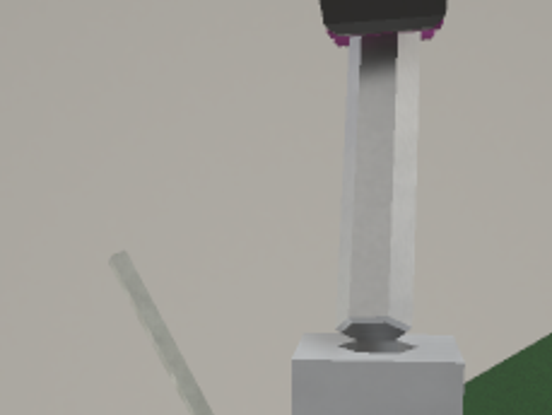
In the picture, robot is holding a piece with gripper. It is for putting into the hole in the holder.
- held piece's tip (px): (373, 332)
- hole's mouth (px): (377, 346)
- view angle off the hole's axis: 80°
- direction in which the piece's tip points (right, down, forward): [-0.05, 0.97, -0.25]
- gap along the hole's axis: 2 mm
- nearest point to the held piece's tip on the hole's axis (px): (378, 330)
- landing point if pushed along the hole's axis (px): (373, 348)
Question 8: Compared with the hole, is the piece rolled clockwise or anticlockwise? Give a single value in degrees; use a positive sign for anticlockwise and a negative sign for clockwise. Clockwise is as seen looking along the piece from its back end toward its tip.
-9
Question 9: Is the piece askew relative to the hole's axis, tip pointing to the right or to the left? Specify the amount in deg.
left, 1°
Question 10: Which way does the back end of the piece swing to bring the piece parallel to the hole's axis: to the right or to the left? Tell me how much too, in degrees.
left, 1°
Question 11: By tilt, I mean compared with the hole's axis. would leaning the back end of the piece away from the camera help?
no
